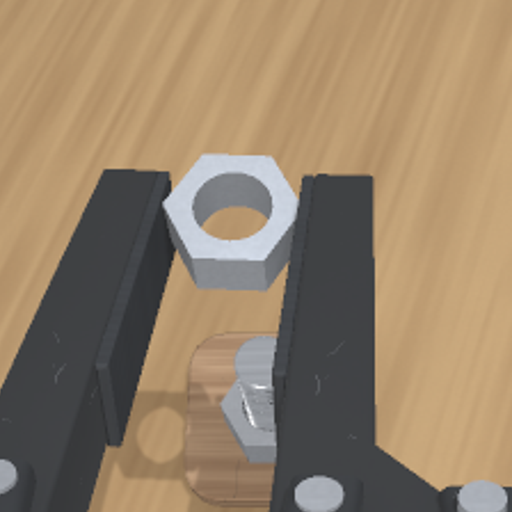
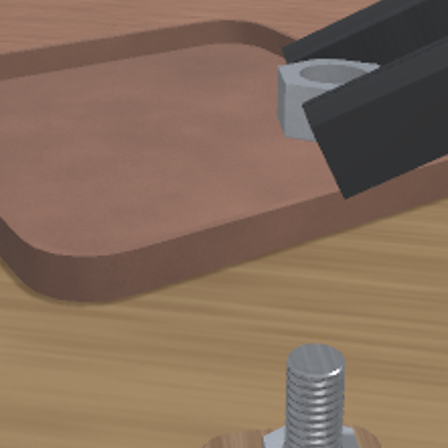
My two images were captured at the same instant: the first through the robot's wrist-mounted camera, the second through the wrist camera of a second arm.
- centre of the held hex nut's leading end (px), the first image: (236, 239)
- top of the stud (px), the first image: (262, 361)
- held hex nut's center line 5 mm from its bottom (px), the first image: (234, 219)
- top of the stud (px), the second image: (316, 358)
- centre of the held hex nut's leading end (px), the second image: (331, 126)
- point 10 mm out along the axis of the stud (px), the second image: (318, 305)
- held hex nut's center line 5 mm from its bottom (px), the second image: (332, 95)
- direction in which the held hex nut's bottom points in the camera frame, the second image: [-0.02, 0.97, 0.25]
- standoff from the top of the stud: 41.4 mm
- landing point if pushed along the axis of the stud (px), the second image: (323, 358)
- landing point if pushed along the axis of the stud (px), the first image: (263, 367)
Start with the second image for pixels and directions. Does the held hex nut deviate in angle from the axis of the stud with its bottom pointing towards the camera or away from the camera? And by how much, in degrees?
towards, 2°
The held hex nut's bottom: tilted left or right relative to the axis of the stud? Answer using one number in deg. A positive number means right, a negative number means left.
0
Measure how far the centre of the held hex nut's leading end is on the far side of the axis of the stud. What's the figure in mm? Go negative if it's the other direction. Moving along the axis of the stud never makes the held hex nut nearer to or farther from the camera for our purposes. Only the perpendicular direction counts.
0.3
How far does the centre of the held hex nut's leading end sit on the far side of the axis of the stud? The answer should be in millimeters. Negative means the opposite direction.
0.3
